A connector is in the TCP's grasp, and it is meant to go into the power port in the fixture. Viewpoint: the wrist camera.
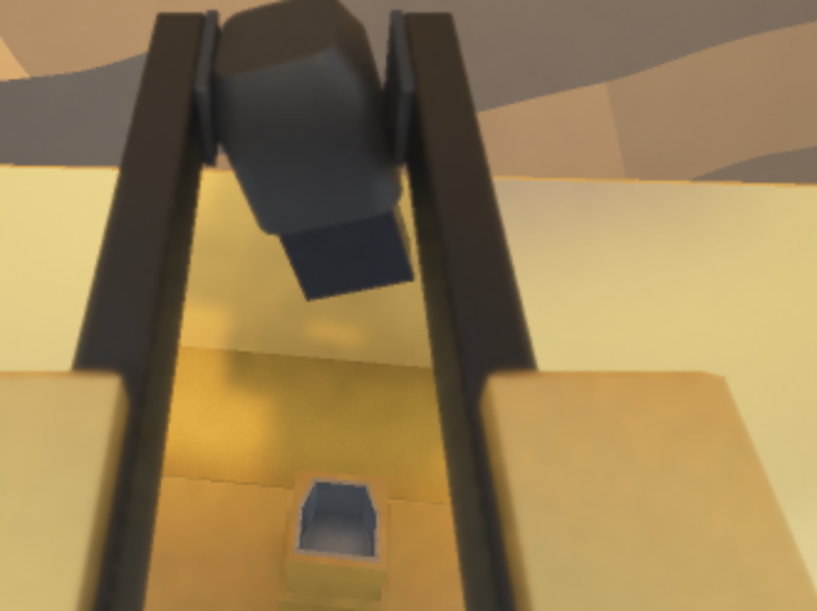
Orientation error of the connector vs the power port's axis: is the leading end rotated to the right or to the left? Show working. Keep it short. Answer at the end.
Leading end at (358, 255)
30 mm back along its center line: (294, 82)
If it were straight, that would be at (371, 83)
The difference has a component of 77.1 px to the left
At about 8.69 px/mm, that's 77.1 / 8.69 = 8.9 mm
Its tail end leans asin(8.9 / 30) = 17° that way, so its leading end points to the right
=> right

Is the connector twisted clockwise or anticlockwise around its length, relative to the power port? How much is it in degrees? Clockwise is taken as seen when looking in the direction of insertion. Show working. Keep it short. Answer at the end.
Across its leading end, its midline runs from (307, 266) to (410, 245)
Matched to the power port, that would run from (307, 262) to (410, 249)
So it's rolled about 6° anticlockwise
=> 6 deg anticlockwise

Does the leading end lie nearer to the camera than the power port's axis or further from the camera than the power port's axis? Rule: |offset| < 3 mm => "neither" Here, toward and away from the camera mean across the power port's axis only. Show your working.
Leading end at (358, 255), power port at (338, 517)
Gap along the axis ≈ 85.2 mm
Pushed straight in, it lands at (338, 525)
Its miss has a component of 8.3 px nearer to the camera
Scale that way ≈ 5.06 px/mm
Offset = 8.3 / 5.06 = 1.6 mm
=> neither

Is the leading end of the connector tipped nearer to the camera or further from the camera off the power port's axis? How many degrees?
2 deg nearer
